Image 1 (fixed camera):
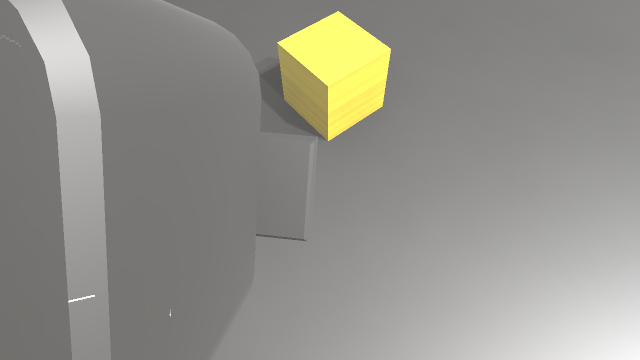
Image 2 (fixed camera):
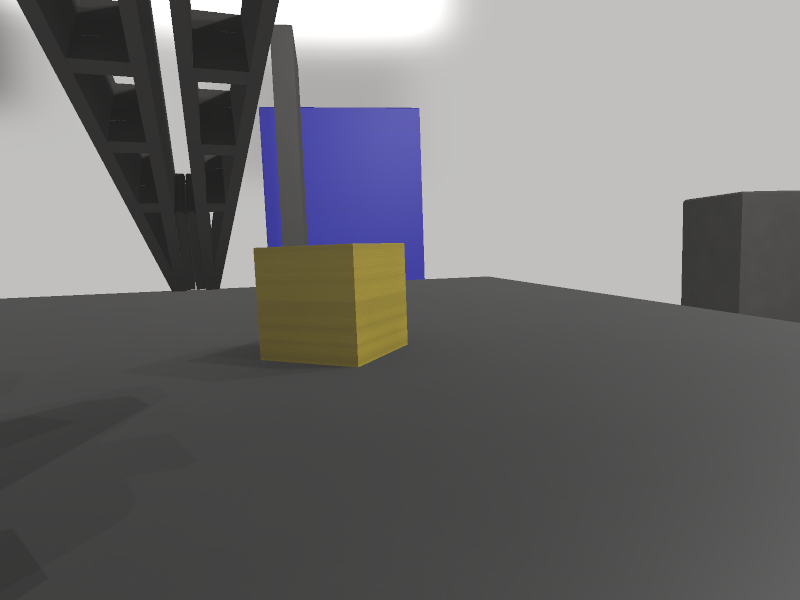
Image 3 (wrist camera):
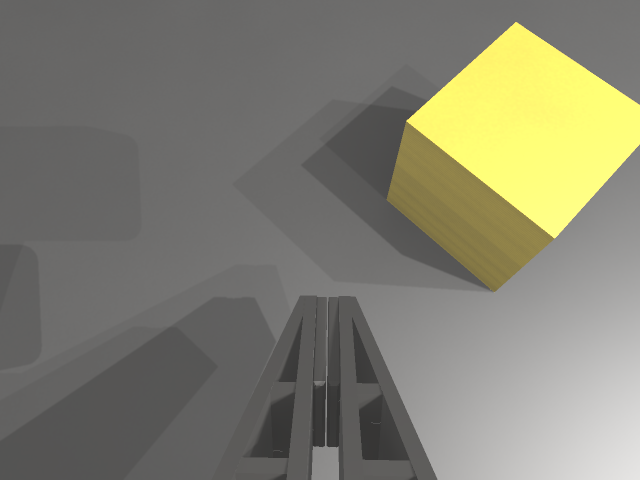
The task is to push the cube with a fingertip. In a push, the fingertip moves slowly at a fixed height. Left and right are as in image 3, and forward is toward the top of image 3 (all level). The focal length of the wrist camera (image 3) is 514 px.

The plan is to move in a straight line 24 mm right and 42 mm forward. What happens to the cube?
It slides, and turns clockwise by about 25° (seen from above).

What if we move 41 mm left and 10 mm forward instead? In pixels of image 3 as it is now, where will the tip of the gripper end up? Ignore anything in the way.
(111, 271)

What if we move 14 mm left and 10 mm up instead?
(243, 312)

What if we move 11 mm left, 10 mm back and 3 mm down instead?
(267, 381)
